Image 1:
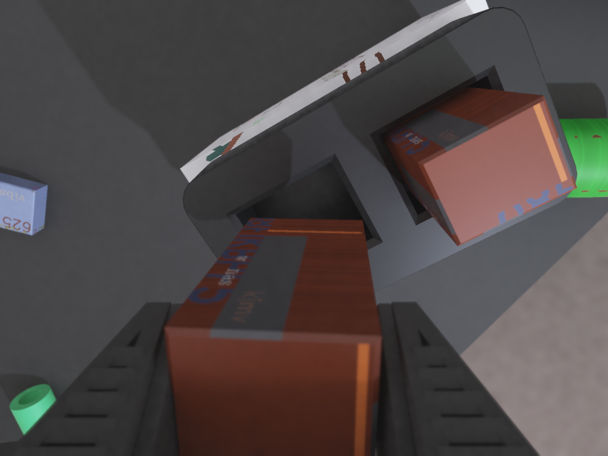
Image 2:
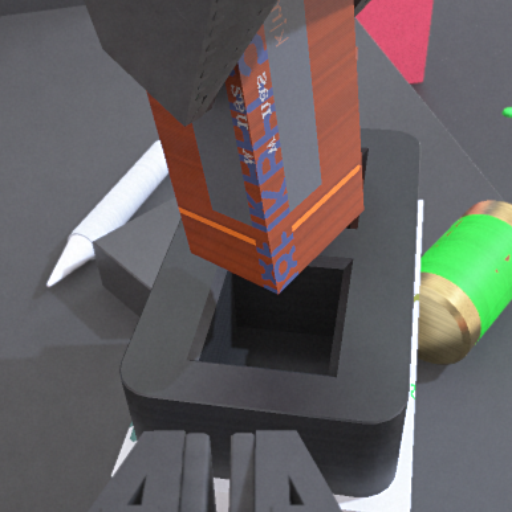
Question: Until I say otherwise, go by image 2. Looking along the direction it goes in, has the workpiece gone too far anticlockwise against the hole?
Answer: No
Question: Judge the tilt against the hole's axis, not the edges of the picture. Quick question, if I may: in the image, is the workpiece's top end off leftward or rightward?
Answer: It is off 6° leftward.
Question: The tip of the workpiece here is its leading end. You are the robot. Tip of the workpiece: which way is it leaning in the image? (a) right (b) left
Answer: a
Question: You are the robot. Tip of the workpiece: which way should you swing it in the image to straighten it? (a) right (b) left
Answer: b
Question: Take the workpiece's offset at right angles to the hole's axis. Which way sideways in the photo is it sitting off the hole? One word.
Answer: right
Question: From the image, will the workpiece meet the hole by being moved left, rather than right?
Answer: Yes
